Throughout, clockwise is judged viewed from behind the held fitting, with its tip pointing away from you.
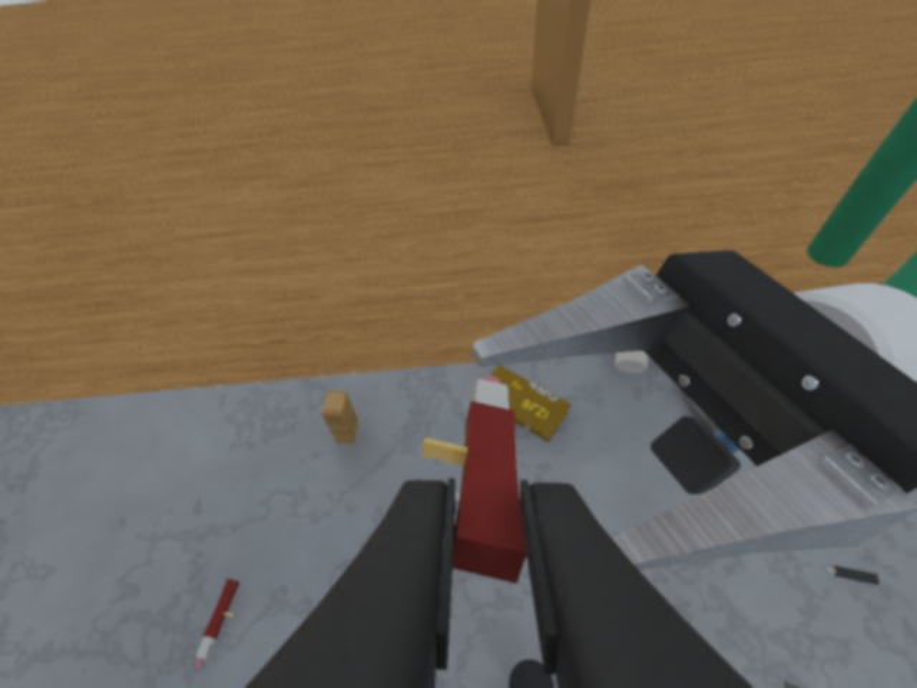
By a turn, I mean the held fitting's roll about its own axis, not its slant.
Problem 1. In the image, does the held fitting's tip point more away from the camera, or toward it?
Away
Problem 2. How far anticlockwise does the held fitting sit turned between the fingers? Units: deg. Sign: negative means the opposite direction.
-12.3
